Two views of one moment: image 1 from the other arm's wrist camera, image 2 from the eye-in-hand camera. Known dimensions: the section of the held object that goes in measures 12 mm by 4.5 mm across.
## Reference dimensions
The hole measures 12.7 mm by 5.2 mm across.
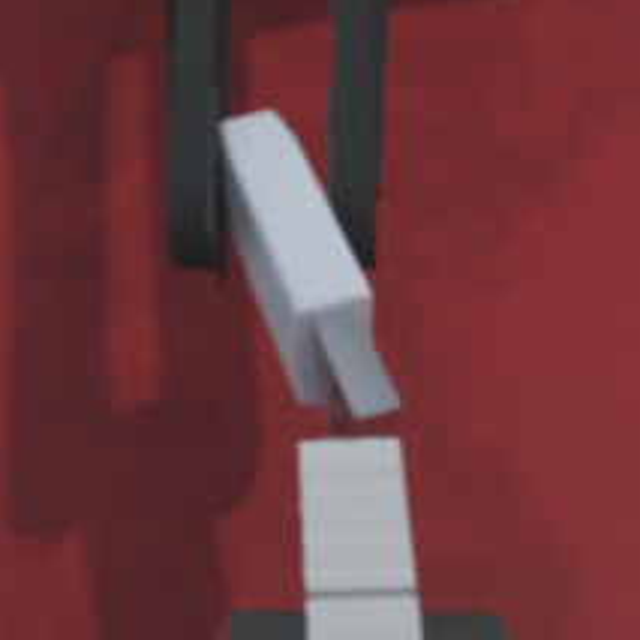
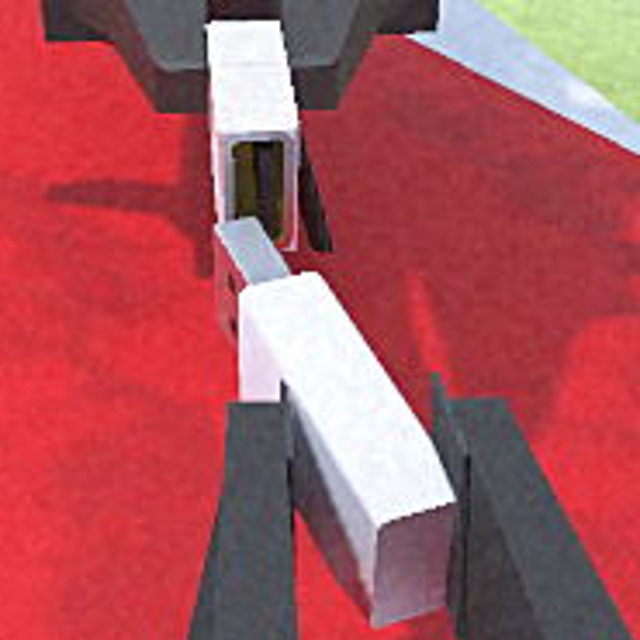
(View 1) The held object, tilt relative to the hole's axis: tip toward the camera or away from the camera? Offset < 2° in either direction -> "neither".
neither
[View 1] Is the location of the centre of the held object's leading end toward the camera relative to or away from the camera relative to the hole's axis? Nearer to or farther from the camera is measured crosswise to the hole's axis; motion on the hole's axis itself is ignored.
away
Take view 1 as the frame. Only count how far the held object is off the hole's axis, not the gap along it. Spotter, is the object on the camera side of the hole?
No
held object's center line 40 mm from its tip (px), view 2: (404, 550)
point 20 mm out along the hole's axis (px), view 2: (275, 313)
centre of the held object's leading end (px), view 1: (379, 452)
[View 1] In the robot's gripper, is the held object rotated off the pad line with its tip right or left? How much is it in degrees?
right, 20°
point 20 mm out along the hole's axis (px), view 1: (336, 308)
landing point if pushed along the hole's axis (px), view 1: (386, 520)
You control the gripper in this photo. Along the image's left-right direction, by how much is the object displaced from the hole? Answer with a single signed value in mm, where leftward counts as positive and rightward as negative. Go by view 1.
-3 mm
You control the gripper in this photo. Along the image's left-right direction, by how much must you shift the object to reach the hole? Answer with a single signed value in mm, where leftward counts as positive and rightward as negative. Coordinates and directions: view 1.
+3 mm
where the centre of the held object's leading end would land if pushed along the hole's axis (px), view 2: (230, 229)
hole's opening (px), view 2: (258, 193)
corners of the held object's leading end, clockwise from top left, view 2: (211, 223), (255, 214), (256, 308), (215, 317)
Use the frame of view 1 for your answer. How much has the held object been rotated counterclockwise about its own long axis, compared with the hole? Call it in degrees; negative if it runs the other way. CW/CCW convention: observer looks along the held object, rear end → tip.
0
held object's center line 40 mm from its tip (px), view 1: (254, 168)
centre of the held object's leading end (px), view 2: (234, 267)
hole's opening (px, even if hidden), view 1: (351, 492)
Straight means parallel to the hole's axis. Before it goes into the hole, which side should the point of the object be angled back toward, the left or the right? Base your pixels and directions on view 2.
It should be angled back toward the right.
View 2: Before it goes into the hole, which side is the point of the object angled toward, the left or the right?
It's angled toward the left.
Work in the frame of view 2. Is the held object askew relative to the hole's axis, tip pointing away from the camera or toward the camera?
toward
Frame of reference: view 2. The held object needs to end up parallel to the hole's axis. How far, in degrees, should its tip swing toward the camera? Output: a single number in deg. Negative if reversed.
-2
